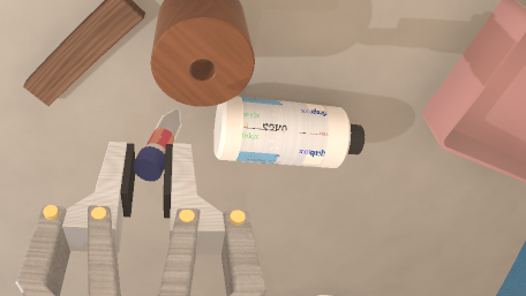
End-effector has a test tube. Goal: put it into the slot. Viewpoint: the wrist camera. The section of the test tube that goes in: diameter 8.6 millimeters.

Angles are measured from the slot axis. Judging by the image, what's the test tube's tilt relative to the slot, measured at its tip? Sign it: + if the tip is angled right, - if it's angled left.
16°
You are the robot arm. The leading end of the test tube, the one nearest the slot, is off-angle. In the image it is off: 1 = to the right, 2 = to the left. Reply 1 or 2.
1
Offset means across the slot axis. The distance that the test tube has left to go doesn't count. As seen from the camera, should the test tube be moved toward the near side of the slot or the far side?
near
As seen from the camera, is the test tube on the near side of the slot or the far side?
far
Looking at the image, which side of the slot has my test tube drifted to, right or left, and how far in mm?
Left, 10.5 mm
